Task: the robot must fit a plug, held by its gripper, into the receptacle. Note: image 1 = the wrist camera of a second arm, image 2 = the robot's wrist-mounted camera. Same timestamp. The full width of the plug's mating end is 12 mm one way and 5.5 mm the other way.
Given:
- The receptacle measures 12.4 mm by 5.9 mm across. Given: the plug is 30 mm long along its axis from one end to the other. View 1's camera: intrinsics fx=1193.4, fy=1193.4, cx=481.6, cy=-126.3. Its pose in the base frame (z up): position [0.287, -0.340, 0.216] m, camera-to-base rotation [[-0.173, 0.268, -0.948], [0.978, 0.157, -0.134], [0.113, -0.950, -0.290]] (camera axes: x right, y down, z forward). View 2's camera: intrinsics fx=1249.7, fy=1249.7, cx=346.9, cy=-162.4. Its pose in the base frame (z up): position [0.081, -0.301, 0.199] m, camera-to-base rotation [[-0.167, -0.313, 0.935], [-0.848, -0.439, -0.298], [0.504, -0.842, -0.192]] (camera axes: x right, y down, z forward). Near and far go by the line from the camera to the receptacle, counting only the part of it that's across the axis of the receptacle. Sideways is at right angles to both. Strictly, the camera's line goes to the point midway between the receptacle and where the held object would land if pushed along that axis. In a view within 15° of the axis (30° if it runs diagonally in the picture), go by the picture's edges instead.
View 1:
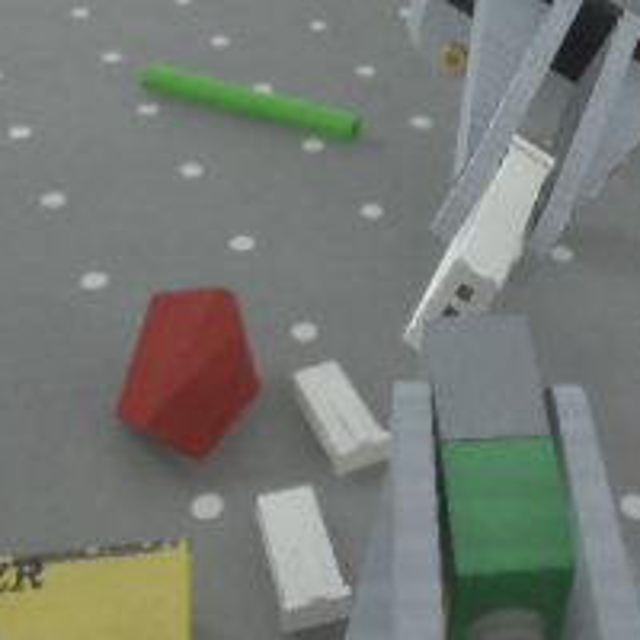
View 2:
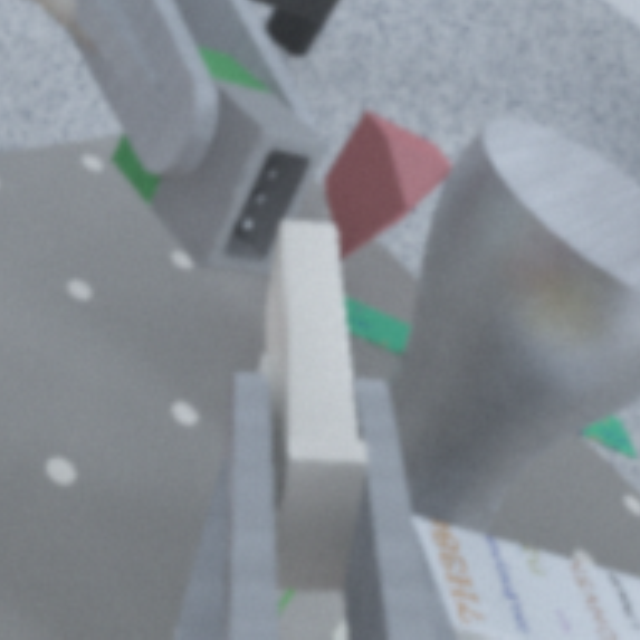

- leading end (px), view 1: (450, 314)
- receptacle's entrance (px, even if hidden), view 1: (464, 370)
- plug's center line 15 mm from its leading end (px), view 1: (483, 243)
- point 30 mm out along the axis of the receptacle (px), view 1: (431, 153)
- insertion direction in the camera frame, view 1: [0.14, 0.49, -0.86]
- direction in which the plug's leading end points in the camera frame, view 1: [-0.22, 0.19, -0.96]
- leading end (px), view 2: (300, 270)
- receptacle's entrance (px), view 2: (267, 206)
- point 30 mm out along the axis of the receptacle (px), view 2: (436, 382)
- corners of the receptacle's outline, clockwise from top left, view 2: (270, 147), (312, 157), (263, 262), (220, 255)
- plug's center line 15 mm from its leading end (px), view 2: (307, 384)
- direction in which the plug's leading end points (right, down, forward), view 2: [-0.08, -0.35, 0.93]
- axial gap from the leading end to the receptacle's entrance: 8.6 mm
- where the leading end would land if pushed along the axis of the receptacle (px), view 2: (258, 225)
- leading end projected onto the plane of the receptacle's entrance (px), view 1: (461, 386)

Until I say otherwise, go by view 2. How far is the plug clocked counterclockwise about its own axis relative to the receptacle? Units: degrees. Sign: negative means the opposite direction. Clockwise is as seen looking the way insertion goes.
22

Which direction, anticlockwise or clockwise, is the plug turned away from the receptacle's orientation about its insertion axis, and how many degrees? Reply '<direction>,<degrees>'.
anticlockwise,22

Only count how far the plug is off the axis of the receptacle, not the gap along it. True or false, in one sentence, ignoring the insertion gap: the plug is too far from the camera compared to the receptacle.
True, it is too far from the camera.

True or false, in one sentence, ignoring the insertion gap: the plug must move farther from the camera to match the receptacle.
False, it must not move farther from the camera.

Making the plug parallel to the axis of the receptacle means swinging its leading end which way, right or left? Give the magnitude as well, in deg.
24 degrees left

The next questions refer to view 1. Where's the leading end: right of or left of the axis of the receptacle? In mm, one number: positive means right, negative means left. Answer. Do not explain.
-0.5
